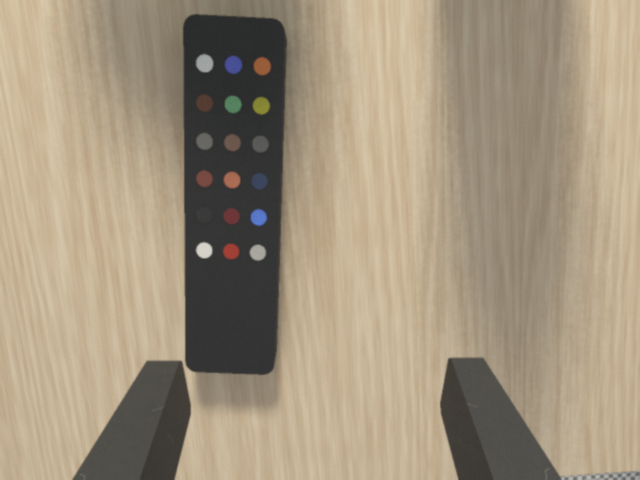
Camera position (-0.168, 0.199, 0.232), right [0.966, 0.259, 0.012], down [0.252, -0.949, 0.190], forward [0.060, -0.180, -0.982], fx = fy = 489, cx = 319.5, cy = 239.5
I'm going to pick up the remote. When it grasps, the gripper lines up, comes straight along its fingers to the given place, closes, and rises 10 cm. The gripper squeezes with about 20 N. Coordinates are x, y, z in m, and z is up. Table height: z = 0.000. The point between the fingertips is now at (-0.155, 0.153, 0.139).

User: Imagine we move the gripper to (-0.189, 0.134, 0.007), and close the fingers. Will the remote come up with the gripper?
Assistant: Yes.

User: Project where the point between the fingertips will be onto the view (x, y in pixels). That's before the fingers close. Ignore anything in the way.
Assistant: (235, 269)

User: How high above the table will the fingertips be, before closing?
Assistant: 0.007 m

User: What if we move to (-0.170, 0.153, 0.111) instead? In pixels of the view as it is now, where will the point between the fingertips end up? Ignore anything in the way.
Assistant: (260, 318)

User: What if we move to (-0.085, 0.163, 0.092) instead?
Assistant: (546, 333)
